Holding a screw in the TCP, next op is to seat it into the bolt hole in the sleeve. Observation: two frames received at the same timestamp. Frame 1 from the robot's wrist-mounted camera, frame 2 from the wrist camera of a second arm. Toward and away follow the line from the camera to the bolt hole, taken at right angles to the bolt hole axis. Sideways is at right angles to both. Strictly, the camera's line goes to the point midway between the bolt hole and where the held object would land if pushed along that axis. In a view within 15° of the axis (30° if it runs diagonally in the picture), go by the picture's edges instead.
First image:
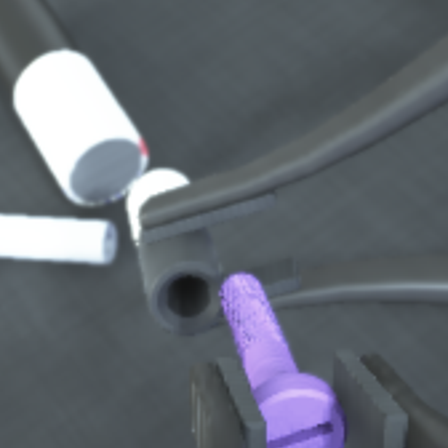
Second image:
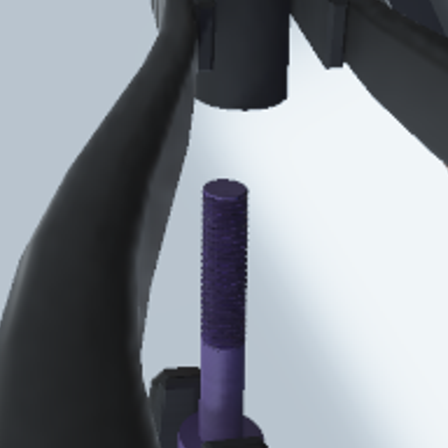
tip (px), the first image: (240, 292)
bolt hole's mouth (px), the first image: (189, 300)
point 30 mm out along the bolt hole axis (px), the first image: (215, 393)
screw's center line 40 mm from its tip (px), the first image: (296, 435)
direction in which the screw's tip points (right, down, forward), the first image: [-0.01, -0.47, 0.88]
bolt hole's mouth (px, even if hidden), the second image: (239, 96)
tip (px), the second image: (225, 187)
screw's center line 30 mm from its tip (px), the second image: (222, 396)
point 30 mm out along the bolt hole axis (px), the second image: (235, 300)
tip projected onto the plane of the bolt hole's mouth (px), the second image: (226, 115)
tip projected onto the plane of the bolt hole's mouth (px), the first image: (230, 266)
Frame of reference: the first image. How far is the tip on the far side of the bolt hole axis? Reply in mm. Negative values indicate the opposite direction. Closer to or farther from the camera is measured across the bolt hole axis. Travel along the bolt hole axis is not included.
-3.0
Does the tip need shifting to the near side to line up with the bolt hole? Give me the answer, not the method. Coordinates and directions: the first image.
no
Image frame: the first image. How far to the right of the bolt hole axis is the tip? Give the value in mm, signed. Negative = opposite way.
7.4
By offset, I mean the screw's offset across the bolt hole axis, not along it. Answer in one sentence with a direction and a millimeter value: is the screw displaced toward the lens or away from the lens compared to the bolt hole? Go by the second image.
It is displaced 7.9 mm toward the lens.
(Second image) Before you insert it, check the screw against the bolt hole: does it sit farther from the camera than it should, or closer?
Closer
